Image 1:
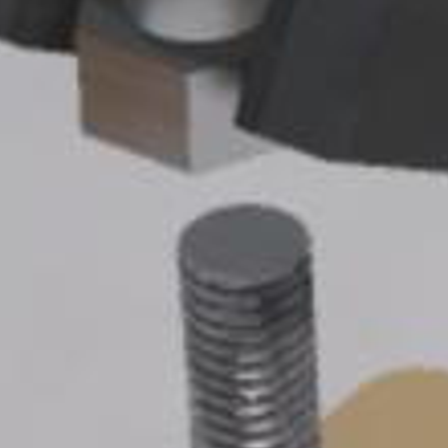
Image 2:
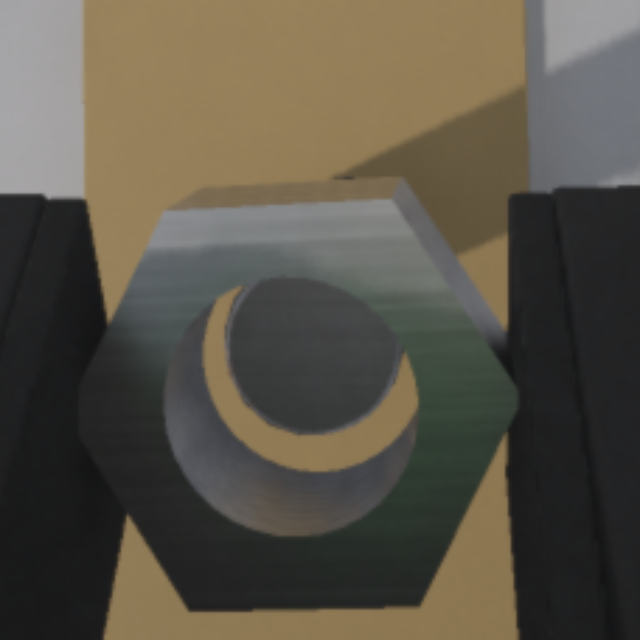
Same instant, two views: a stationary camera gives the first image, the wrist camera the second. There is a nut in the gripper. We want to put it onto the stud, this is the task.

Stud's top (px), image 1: (243, 239)
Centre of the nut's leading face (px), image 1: (201, 101)
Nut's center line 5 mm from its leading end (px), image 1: (200, 51)
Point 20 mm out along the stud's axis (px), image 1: (231, 43)
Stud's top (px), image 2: (312, 347)
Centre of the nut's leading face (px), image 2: (314, 357)
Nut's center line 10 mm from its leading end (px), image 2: (290, 405)
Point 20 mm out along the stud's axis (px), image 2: (283, 434)
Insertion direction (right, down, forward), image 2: [0.08, 0.03, 1.00]
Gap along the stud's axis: 15.3 mm
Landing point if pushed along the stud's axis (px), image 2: (331, 302)
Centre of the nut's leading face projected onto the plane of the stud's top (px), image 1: (211, 250)

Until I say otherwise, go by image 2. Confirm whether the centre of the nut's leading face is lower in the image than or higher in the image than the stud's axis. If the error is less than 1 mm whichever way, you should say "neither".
Higher

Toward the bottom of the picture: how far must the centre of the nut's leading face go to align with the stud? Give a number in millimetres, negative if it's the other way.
2.9
